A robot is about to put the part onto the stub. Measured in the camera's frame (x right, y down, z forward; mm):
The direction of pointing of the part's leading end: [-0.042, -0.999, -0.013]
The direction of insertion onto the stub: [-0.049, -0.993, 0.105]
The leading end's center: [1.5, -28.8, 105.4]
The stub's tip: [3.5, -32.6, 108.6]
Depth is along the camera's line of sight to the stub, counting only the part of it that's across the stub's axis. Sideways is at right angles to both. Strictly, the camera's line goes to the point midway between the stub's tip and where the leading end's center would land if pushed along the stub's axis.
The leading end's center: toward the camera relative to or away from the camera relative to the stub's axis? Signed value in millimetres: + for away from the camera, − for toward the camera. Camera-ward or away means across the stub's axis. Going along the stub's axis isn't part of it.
-3
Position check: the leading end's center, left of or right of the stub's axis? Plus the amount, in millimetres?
Left, 2 mm
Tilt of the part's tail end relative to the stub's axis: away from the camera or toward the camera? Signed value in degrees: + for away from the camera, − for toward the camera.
+7
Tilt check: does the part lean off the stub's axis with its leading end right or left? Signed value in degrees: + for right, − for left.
+1
